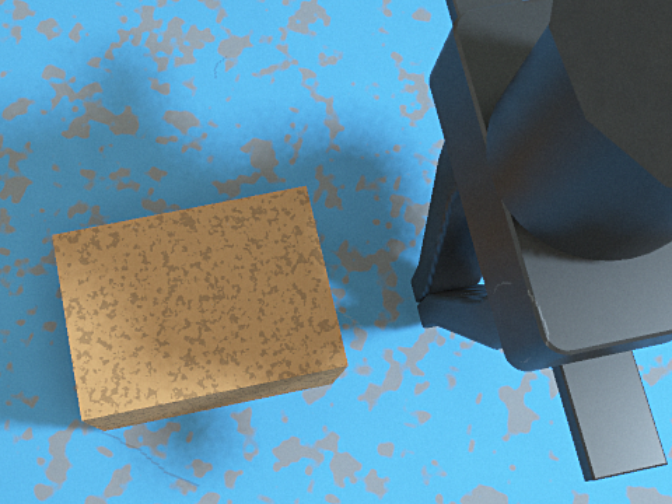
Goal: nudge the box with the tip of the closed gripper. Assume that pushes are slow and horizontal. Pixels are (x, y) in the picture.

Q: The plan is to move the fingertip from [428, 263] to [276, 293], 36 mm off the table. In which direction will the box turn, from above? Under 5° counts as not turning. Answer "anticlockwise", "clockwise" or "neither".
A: neither
